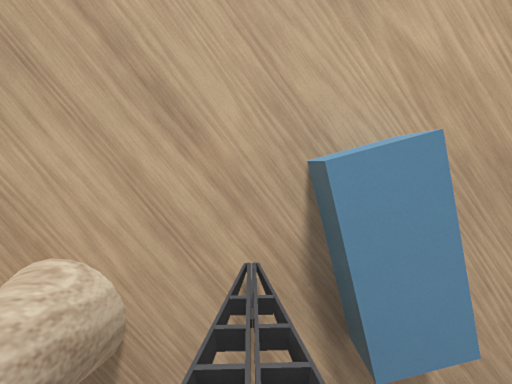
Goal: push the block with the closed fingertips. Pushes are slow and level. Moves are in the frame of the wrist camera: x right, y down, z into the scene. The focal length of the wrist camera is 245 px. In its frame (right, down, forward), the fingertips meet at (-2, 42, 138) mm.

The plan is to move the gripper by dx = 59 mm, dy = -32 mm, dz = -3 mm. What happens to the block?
It slides, and turns clockwise by about 20° (seen from above).

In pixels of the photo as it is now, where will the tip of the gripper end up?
(359, 210)

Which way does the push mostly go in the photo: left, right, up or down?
right

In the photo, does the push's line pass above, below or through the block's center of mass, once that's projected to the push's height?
Above it
